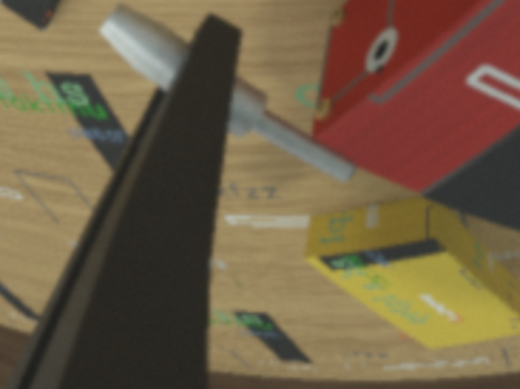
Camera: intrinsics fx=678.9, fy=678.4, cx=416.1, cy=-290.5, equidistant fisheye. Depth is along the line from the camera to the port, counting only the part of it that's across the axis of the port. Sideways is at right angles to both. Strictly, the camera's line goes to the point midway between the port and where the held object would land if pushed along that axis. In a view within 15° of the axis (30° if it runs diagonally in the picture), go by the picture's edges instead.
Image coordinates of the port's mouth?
(381, 50)

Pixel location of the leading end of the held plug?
(350, 172)

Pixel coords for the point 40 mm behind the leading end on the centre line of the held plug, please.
(125, 28)

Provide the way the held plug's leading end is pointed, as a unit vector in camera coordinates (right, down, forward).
[0.76, 0.64, 0.12]

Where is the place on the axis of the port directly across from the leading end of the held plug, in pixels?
(371, 44)

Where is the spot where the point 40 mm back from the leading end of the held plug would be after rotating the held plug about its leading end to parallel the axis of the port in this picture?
(113, 45)

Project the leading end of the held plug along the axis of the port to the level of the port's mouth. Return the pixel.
(362, 177)

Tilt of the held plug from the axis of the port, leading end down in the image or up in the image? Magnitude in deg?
Down, 4°

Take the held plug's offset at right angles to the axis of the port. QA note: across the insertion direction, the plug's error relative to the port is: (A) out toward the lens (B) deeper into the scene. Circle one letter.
A

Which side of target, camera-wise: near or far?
Near.

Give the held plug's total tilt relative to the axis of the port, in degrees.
4°
